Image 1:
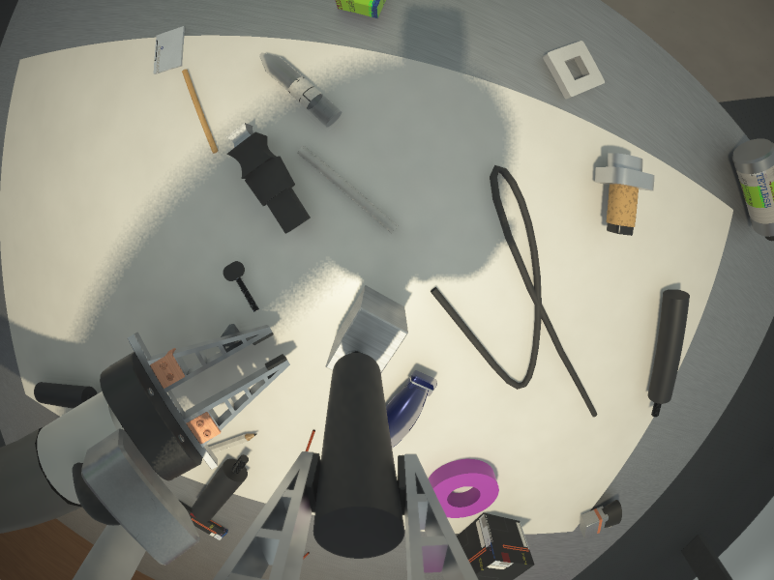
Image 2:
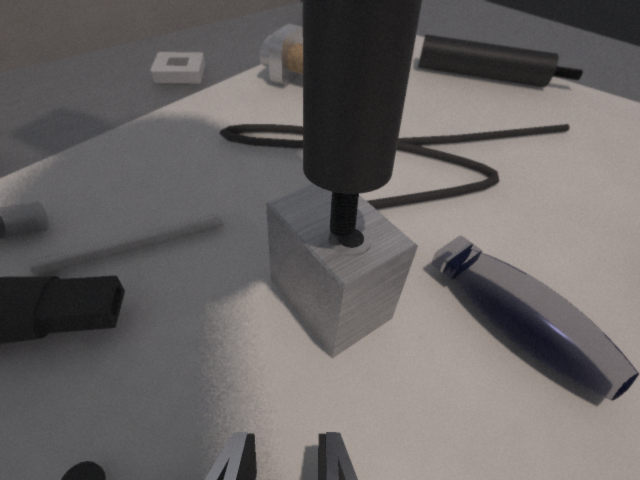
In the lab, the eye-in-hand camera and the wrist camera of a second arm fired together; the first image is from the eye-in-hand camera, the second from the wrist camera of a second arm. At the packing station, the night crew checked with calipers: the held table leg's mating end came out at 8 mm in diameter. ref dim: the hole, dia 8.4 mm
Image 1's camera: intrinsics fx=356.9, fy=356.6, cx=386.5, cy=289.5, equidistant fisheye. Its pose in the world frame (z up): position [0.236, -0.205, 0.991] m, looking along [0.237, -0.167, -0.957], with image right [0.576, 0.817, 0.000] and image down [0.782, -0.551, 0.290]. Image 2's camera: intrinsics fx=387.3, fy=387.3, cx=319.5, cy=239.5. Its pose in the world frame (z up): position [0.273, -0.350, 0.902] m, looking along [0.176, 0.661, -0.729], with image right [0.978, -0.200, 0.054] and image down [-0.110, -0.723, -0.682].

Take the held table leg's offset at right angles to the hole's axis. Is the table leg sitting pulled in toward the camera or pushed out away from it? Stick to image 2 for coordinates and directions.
Pushed out away from the camera, 1.9 mm.
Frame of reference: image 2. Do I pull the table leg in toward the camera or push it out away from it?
Pull it in toward the camera, 1.9 mm.
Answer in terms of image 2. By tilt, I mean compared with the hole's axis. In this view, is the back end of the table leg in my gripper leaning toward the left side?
Yes
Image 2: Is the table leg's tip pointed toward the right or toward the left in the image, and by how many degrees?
Toward the right, 2°
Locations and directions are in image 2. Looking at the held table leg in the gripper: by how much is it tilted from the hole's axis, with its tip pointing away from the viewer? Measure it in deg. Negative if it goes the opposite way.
-5
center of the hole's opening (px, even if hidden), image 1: [354, 361]
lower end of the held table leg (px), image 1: [356, 357]
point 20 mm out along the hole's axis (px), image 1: [351, 380]
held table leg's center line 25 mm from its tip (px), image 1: [356, 378]
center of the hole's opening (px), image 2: [350, 237]
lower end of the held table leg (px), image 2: [342, 230]
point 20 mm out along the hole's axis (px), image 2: [358, 185]
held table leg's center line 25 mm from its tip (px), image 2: [348, 157]
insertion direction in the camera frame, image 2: [-0.05, 0.68, 0.73]
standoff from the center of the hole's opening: 0.8 mm
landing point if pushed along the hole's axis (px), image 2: [342, 231]
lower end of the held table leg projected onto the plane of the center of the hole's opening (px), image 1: [356, 356]
